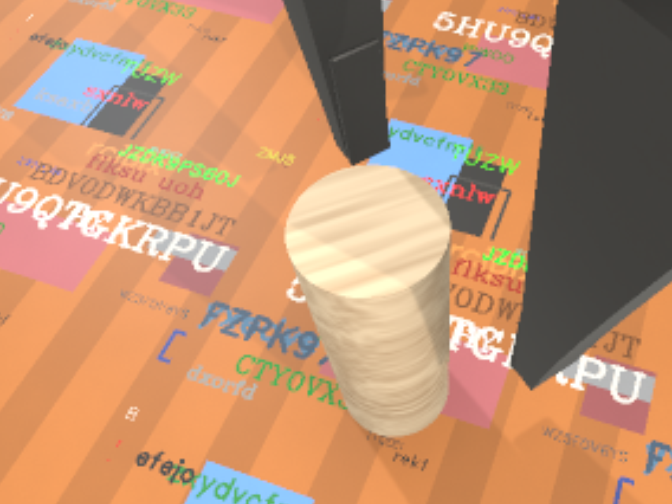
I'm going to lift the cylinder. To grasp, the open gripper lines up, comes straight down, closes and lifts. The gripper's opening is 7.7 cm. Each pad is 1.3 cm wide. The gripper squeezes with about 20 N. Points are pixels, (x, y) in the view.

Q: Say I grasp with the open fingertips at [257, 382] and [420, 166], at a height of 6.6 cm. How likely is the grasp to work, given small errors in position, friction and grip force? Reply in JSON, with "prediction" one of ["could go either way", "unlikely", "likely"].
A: {"prediction": "likely"}
